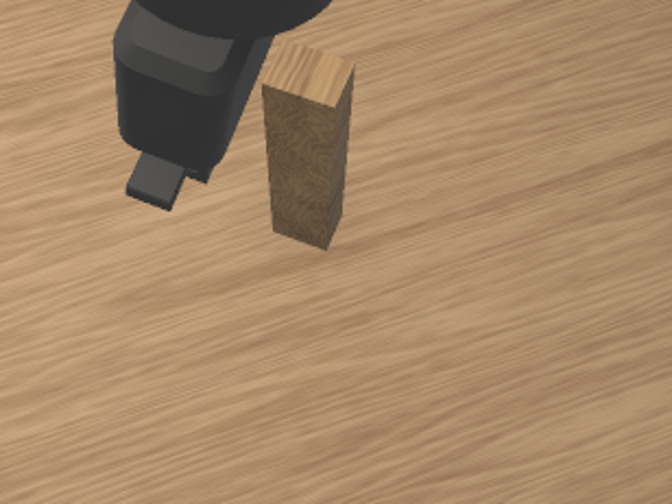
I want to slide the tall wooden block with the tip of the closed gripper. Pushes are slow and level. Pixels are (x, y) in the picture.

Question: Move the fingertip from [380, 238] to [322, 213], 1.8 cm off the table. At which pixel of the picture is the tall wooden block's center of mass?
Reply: [307, 159]

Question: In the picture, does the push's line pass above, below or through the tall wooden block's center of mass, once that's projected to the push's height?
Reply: Through it

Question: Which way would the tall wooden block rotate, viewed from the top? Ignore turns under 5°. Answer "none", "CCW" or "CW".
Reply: none
